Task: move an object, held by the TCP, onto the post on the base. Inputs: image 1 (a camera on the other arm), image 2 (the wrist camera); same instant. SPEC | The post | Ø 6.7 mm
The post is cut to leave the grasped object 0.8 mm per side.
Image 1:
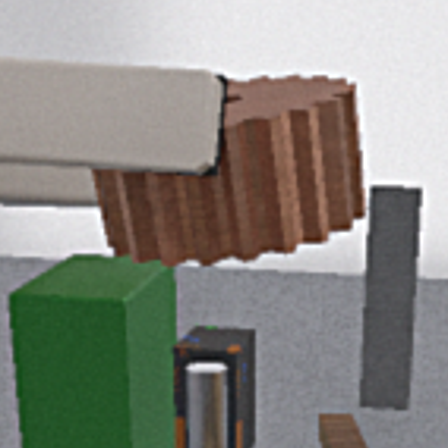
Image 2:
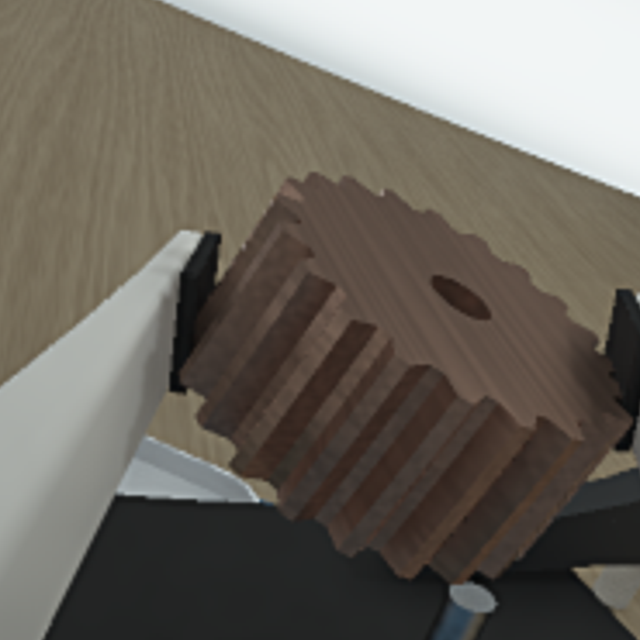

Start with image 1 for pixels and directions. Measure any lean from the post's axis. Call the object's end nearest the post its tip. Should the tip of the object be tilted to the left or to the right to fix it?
The tip should be tilted to the left.
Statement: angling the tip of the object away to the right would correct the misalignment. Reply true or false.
false
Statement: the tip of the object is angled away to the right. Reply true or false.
true
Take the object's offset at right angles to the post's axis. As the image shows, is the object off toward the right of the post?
Yes
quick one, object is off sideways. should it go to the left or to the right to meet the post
to the left
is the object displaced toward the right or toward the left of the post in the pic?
toward the right
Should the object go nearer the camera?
Yes
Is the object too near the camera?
No
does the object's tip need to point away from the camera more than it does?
no
